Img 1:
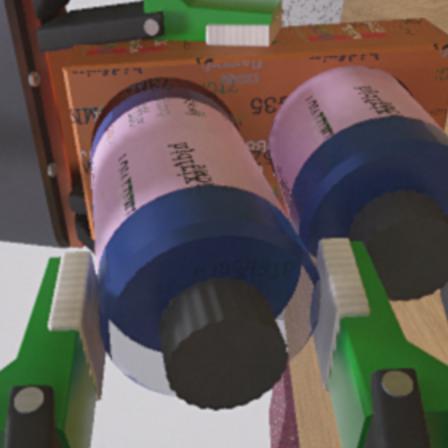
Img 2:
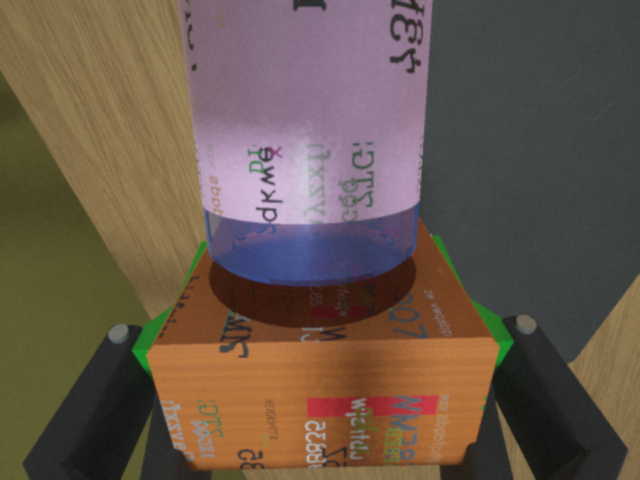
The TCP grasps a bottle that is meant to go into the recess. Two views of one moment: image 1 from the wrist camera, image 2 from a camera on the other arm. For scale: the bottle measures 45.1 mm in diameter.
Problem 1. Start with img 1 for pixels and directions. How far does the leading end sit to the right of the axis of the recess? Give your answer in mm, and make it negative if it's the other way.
-0.1
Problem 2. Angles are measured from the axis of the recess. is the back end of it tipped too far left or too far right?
right
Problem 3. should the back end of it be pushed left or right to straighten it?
left
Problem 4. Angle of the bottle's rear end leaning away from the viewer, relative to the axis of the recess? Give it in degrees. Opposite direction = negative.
-1
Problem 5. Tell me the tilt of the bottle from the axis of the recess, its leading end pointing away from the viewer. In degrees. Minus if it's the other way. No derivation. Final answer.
1
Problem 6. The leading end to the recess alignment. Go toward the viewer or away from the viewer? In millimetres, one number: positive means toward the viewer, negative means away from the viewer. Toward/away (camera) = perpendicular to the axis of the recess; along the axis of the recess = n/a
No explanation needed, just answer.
0.2
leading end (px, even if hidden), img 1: [166, 158]
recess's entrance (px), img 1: [166, 152]
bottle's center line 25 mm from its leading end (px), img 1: [177, 196]
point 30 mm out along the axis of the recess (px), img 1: [165, 198]
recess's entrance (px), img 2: [312, 261]
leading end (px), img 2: [312, 246]
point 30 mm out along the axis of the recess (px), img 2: [308, 128]
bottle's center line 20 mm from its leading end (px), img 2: [310, 155]
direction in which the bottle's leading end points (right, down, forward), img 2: [0.02, 0.95, 0.32]
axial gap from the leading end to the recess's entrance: 4.1 mm
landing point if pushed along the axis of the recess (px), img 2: [313, 262]
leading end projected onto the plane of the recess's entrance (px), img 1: [166, 152]
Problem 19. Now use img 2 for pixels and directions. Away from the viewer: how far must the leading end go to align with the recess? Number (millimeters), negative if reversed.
0.2
